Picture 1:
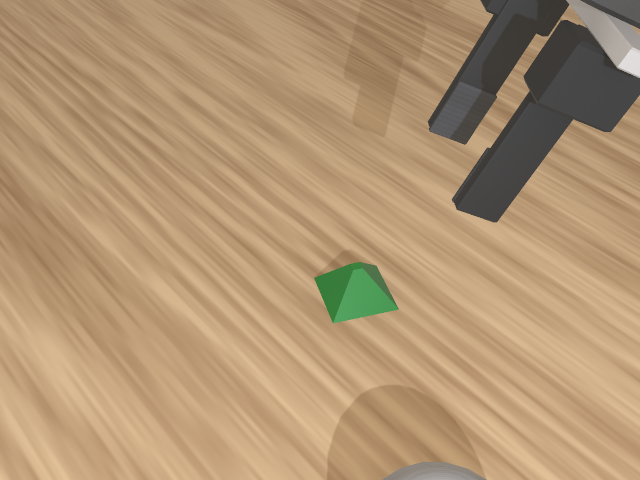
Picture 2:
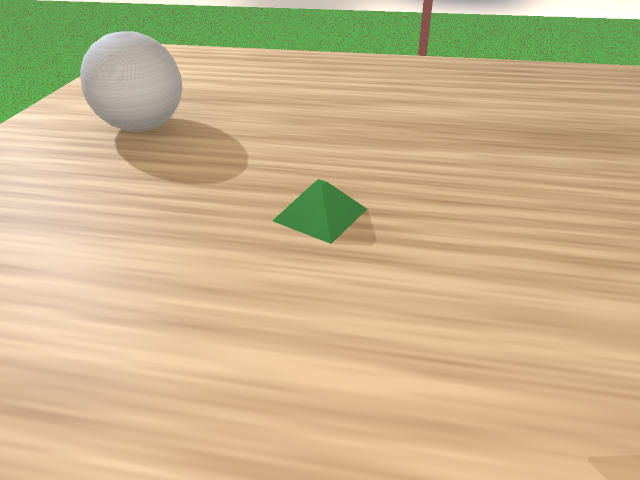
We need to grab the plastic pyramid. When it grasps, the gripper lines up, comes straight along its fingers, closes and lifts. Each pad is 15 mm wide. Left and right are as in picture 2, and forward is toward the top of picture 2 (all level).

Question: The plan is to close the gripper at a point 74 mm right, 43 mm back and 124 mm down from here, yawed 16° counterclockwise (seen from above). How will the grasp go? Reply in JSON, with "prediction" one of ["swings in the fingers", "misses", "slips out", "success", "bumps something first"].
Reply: {"prediction": "slips out"}
